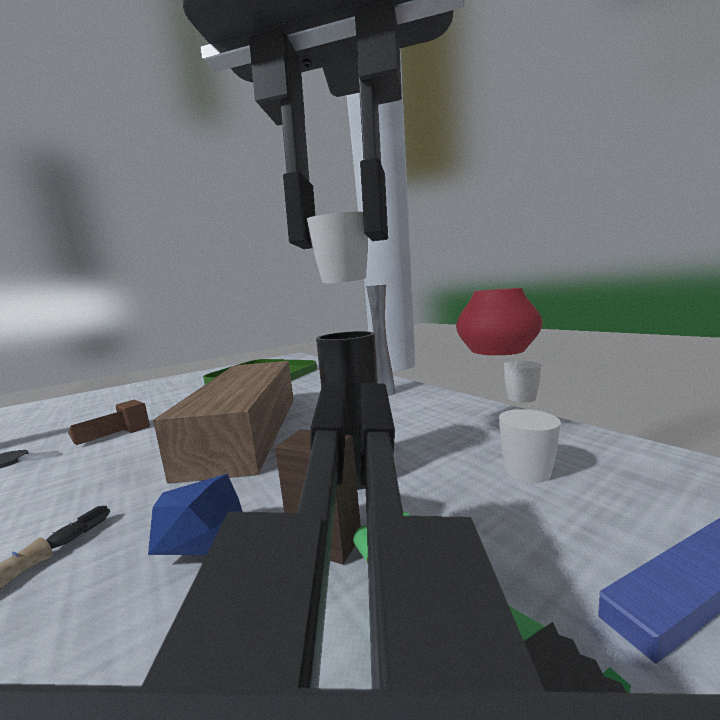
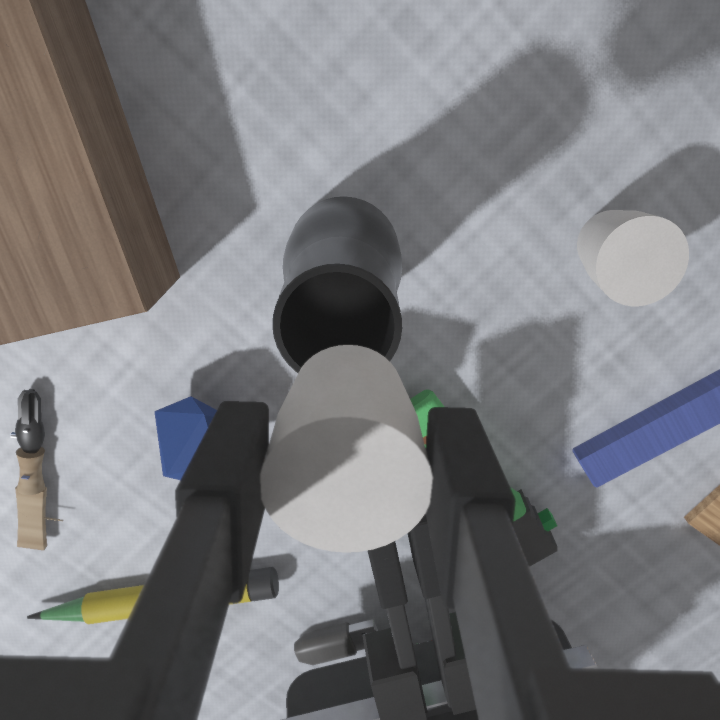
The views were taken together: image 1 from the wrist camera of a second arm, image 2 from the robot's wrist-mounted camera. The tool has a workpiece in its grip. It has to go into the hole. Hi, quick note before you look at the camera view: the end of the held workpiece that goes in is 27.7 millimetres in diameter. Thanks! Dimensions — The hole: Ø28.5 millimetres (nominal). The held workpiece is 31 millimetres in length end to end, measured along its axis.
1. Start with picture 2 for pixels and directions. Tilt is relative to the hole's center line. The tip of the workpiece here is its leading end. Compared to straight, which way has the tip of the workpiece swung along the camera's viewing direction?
Toward the camera

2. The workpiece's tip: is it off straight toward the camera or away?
Toward, by 7°.

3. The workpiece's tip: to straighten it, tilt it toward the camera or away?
Away, by 7°.

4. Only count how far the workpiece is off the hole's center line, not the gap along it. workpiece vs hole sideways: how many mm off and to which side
3 mm, right

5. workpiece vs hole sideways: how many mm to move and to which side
3 mm, left

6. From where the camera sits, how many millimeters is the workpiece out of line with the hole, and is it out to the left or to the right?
3 mm, to the right

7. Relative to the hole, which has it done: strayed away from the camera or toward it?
away
